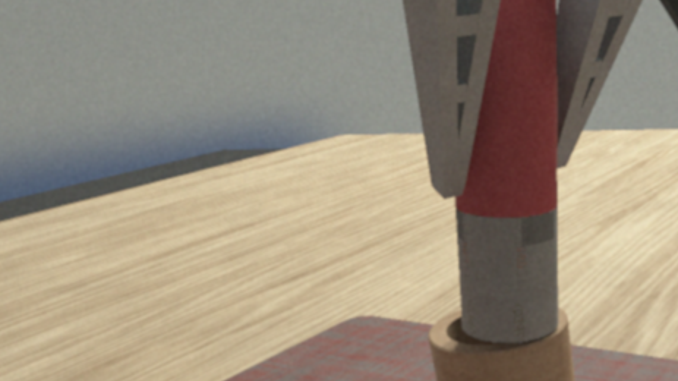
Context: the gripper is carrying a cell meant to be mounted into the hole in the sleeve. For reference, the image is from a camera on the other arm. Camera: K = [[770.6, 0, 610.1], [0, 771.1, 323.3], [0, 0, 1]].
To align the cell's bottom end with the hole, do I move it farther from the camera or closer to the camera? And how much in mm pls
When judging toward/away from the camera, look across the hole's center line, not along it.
farther, 4.5 mm
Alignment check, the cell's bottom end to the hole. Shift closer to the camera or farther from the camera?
farther
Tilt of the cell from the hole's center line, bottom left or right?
left
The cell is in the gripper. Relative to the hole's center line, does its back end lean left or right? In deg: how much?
right, 6°
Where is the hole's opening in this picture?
(498, 323)
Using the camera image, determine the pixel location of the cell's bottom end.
(510, 324)
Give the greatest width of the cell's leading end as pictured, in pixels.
96 px
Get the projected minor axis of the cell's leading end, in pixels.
36 px
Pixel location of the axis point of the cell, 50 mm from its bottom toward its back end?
(503, 87)
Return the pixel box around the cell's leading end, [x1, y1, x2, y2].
[462, 308, 558, 343]
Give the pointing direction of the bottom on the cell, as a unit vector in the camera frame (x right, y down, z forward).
[-0.02, 0.93, 0.38]
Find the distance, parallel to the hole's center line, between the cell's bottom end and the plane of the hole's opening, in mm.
1.1 mm
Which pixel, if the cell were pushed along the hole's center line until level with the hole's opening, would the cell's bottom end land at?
(511, 329)
